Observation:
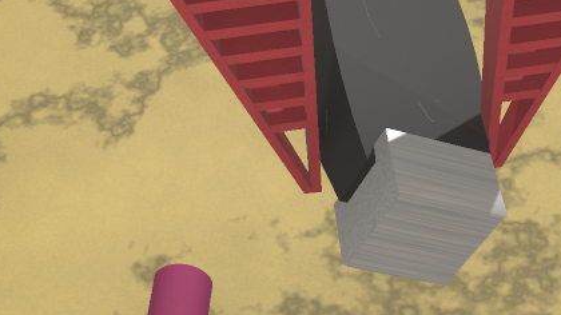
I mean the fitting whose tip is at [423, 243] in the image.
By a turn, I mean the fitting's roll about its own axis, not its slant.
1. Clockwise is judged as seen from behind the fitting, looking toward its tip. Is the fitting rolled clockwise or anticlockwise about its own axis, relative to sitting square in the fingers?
Anticlockwise
